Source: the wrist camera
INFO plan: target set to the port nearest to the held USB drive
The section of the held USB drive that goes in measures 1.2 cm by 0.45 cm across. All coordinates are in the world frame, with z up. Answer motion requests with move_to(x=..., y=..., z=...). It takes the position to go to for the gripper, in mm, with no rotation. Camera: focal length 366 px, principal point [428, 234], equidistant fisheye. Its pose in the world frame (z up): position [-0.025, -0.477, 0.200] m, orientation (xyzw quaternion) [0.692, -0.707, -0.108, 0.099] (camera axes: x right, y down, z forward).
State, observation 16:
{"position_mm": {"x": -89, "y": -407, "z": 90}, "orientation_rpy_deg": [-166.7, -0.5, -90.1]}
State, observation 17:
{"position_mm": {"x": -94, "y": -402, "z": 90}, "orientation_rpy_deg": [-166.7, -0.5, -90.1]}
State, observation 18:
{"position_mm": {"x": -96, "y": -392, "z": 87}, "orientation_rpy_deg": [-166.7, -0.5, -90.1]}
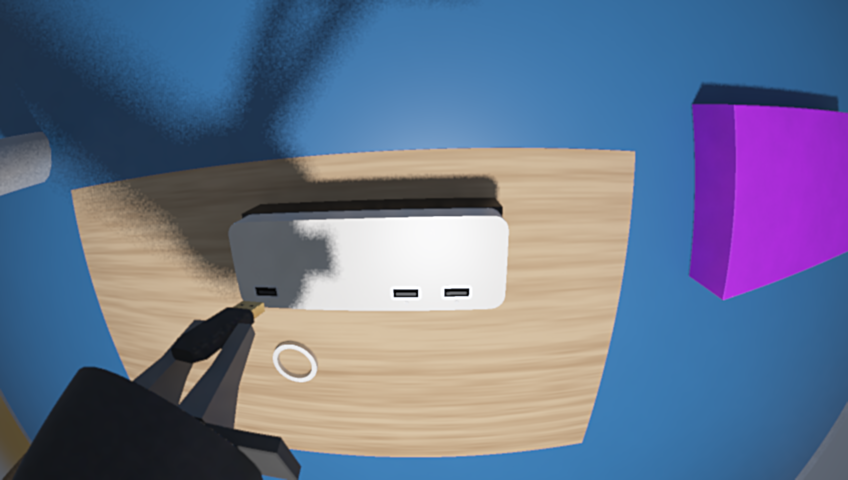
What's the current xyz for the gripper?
{"x": -96, "y": -392, "z": 87}

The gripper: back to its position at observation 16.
move_to(x=-89, y=-407, z=90)

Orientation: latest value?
[-166.7, -0.5, -90.1]

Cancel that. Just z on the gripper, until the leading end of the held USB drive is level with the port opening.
move_to(x=-96, y=-392, z=66)

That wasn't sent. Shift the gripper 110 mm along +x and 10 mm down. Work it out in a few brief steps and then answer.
Now at {"x": -96, "y": -392, "z": 87}
Move by {"x": 110, "y": 0, "z": -10}
x: -96 + 110 = 14
y: -392 + 0 = -392
z: 87 - 10 = 77
Final answer: move_to(x=14, y=-392, z=77)
